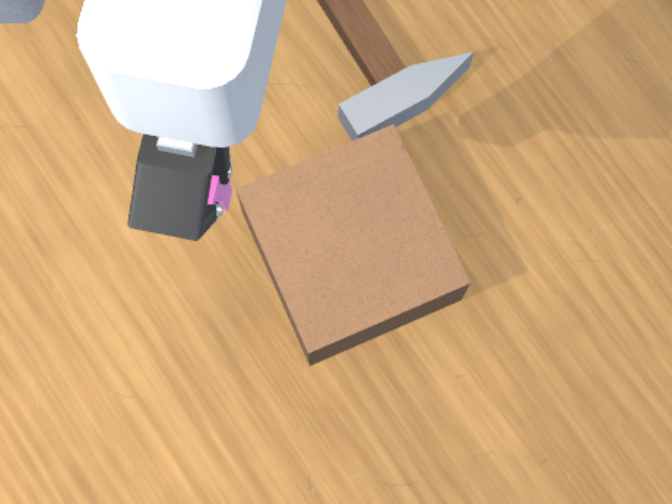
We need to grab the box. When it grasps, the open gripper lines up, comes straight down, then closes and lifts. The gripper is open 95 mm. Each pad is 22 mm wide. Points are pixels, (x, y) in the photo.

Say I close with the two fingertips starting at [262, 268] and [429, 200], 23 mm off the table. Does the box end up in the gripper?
Yes
